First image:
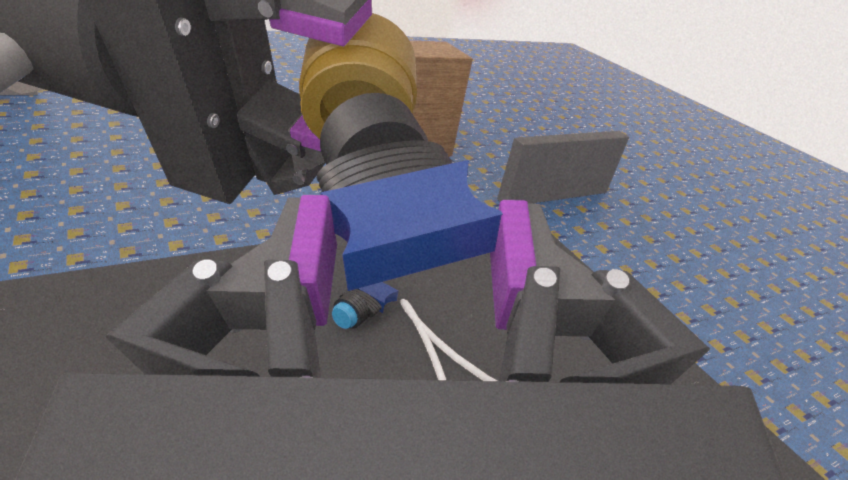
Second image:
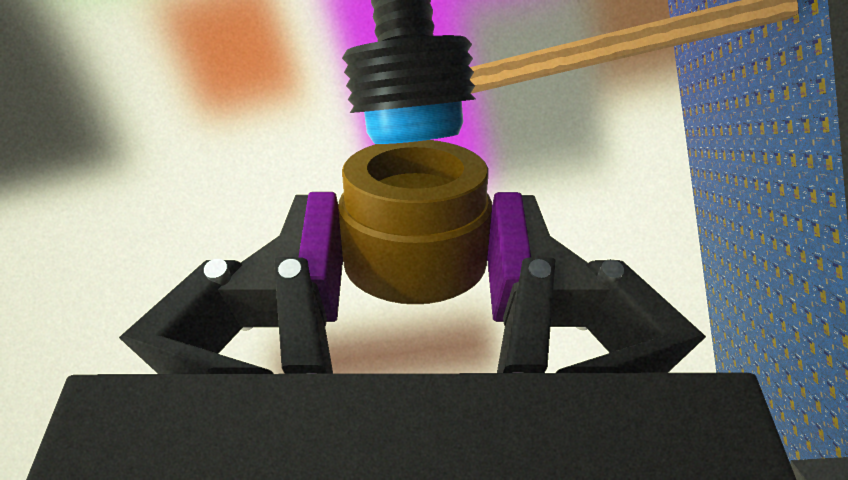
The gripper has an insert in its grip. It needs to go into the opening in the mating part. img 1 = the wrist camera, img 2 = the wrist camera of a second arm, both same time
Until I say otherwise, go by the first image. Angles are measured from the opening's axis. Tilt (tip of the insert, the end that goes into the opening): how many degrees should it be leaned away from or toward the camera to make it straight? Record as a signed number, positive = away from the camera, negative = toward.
-8°
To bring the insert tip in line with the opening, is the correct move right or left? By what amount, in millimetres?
2 mm left
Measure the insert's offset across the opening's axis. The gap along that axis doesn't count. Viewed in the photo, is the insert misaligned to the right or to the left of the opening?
Right
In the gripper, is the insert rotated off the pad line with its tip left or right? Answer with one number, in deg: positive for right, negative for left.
-21
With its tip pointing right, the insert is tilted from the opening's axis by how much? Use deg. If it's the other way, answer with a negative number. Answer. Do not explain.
-17
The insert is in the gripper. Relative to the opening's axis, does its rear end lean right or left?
right
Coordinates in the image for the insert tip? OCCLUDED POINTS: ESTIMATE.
(362, 125)
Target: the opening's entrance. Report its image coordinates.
(357, 112)
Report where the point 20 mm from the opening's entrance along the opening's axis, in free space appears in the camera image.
(353, 156)
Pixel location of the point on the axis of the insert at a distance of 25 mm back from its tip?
(387, 174)
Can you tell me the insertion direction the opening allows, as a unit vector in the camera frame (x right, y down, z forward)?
[-0.03, -0.78, 0.63]
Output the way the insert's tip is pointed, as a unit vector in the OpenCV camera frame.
[-0.35, -0.67, 0.66]
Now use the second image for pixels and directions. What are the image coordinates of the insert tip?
(416, 138)
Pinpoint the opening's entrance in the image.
(415, 166)
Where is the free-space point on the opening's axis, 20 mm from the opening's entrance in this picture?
(415, 79)
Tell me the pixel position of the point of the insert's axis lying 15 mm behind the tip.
(408, 69)
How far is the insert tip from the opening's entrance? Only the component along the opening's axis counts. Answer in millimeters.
6 mm
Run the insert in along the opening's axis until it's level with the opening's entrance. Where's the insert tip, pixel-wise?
(416, 163)
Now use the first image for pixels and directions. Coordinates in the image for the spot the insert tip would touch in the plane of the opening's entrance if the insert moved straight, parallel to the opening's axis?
(363, 112)
